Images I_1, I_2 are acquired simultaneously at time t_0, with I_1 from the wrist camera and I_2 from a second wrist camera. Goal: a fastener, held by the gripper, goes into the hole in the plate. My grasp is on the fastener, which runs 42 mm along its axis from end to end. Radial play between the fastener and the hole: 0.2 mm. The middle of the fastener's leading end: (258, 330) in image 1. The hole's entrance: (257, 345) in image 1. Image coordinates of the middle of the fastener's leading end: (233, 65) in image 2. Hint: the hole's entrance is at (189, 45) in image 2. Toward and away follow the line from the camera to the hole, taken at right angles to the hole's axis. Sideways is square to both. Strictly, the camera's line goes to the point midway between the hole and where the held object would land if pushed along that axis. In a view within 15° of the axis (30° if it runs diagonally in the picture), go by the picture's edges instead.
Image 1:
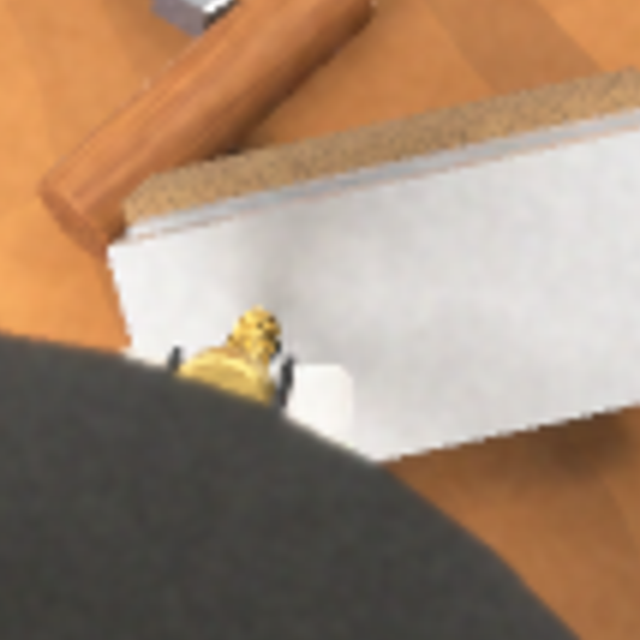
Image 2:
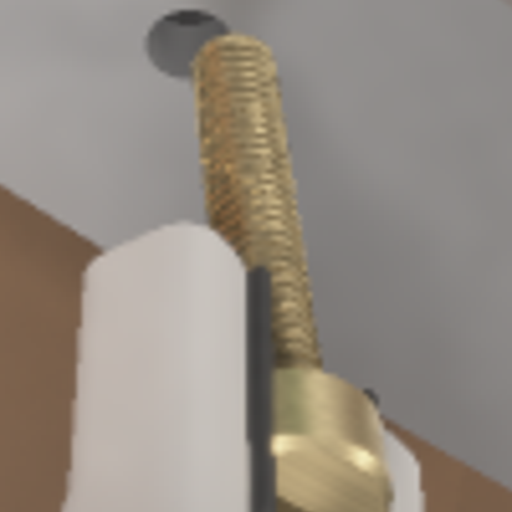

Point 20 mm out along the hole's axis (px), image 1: (239, 390)
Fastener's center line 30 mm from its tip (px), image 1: (231, 383)
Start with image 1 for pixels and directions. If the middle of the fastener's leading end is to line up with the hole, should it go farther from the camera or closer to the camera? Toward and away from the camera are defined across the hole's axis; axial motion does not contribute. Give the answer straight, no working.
Farther
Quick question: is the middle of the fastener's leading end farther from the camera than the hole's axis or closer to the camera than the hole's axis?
Closer
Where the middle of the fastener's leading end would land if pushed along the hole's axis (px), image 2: (232, 29)
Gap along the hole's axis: 4.3 mm
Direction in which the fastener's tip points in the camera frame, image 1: [-0.05, -0.14, 0.99]
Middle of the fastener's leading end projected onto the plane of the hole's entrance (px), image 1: (261, 321)
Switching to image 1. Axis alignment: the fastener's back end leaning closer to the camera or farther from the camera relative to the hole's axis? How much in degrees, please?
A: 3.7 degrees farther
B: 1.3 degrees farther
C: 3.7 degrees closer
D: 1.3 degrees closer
C
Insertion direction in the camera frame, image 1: [-0.04, -0.21, 0.98]
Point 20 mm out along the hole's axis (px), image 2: (189, 232)
